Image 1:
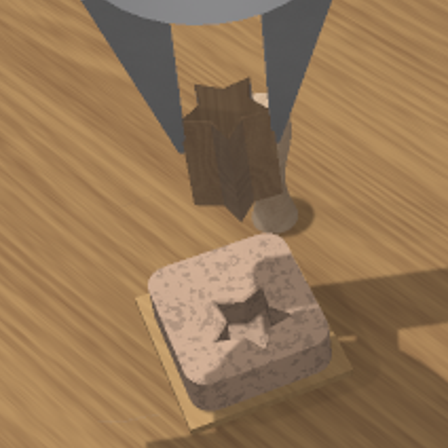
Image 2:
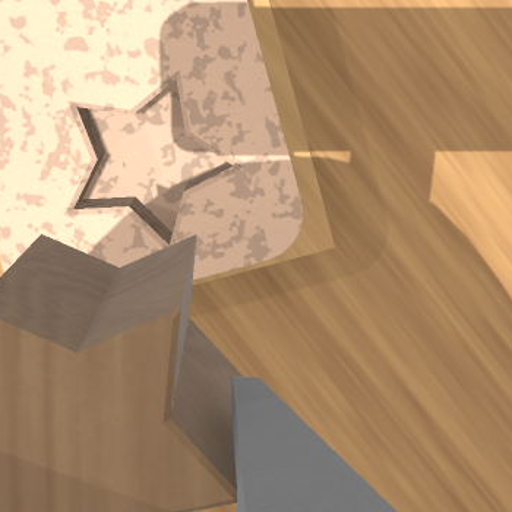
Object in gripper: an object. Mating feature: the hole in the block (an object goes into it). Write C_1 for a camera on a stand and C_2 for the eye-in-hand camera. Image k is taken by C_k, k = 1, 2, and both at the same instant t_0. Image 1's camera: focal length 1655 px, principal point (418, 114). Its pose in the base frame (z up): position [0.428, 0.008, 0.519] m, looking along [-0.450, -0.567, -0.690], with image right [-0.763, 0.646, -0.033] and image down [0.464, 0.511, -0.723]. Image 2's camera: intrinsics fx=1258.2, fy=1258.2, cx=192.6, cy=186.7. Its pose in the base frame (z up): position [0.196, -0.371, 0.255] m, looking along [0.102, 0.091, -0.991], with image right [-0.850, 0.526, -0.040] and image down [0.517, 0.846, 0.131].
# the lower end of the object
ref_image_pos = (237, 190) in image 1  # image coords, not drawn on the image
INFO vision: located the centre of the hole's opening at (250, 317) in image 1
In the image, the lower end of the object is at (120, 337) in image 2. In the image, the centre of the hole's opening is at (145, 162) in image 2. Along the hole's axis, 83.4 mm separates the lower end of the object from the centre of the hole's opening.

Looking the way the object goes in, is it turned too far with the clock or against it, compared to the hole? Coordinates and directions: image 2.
With it
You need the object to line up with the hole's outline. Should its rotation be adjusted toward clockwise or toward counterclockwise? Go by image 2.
It should be adjusted toward counterclockwise.
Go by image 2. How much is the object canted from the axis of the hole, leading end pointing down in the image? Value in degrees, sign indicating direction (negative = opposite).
0
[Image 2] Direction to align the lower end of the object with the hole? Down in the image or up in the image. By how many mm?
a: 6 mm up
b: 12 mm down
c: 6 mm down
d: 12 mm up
d
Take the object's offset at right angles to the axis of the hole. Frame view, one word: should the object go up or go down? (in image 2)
up
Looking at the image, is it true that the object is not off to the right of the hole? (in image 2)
No
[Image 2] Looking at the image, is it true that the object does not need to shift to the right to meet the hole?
Yes
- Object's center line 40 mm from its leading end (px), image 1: (224, 107)
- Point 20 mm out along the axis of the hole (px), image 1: (244, 283)
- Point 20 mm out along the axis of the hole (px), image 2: (136, 175)
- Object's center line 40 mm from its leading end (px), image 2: (79, 446)
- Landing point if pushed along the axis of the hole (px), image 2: (163, 227)
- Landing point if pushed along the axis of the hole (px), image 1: (261, 340)
